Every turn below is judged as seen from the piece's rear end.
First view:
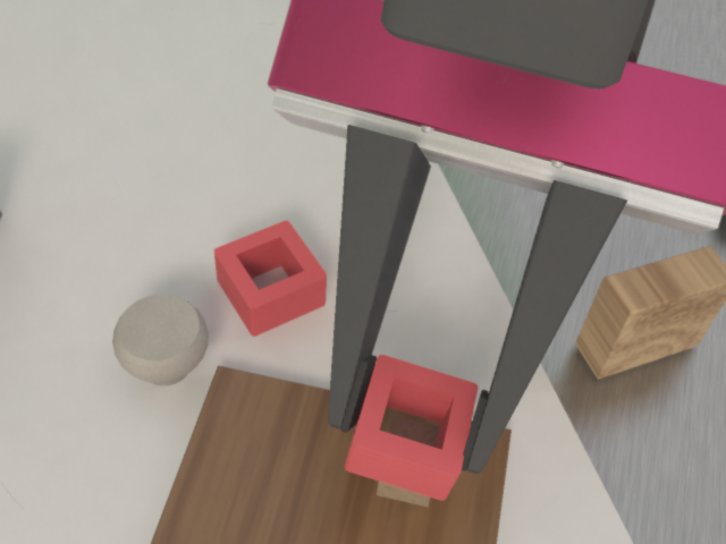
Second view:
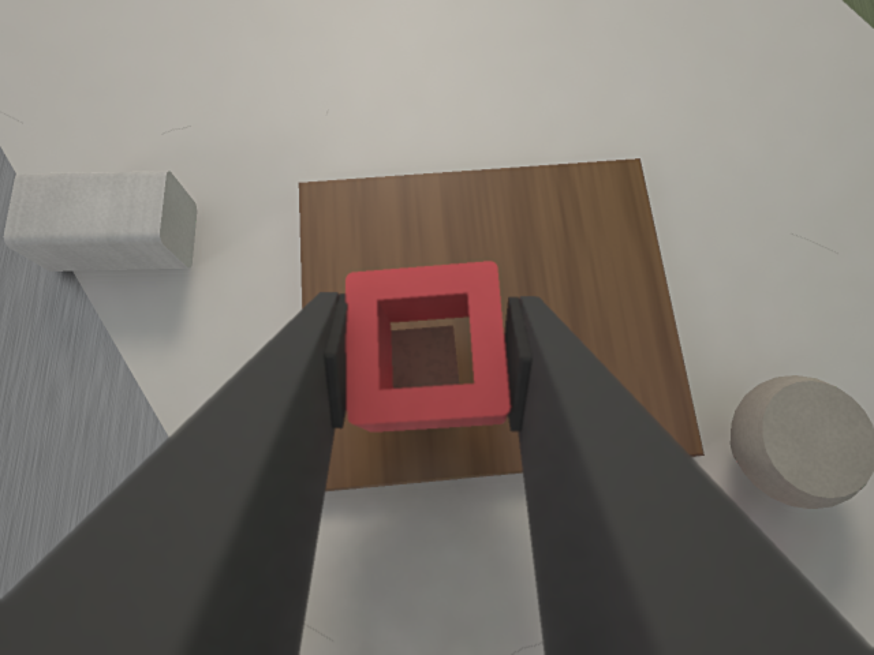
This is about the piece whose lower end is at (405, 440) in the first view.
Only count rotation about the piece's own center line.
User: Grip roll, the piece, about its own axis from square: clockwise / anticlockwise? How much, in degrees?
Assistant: 4 deg anticlockwise
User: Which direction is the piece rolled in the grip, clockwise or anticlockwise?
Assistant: anticlockwise
